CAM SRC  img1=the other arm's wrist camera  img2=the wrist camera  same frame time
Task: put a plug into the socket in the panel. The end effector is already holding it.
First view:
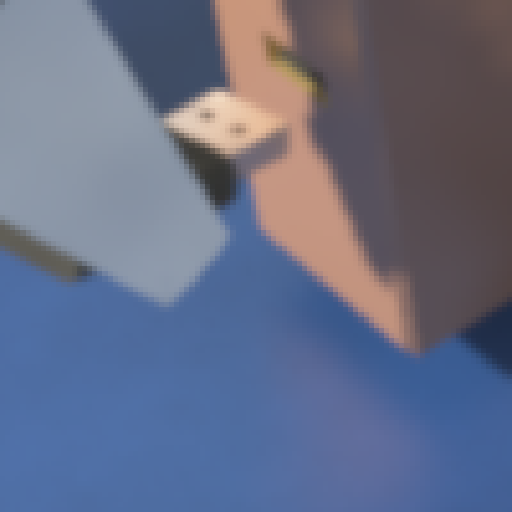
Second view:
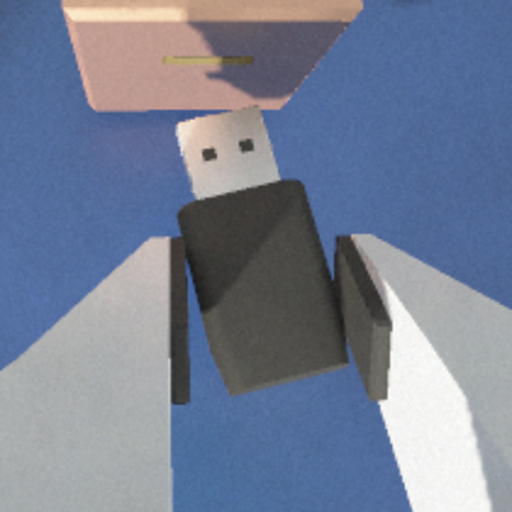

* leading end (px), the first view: (254, 121)
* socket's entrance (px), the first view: (295, 68)
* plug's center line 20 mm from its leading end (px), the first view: (138, 182)
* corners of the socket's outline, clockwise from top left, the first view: (262, 29), (322, 75), (328, 108), (268, 62)
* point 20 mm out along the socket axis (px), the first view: (161, 143)
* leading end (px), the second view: (217, 119)
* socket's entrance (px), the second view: (207, 60)
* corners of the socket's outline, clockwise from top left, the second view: (162, 56), (255, 56), (251, 65), (161, 65)
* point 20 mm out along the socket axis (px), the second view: (210, 203)
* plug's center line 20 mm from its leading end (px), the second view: (254, 252)
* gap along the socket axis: 7.7 mm
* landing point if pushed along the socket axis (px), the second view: (216, 65)
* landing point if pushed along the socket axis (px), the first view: (305, 93)
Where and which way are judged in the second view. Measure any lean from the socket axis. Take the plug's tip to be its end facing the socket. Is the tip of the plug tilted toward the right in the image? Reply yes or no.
no
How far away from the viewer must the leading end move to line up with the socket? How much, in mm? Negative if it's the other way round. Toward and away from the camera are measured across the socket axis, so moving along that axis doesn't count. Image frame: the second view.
-3.2
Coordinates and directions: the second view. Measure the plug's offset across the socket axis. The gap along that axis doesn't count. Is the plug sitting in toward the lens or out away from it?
out
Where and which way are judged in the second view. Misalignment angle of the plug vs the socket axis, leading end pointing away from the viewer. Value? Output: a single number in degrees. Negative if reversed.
13
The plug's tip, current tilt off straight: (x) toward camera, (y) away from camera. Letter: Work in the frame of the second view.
y
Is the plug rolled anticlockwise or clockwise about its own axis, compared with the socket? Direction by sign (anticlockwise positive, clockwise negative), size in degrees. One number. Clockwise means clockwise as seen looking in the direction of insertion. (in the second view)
2
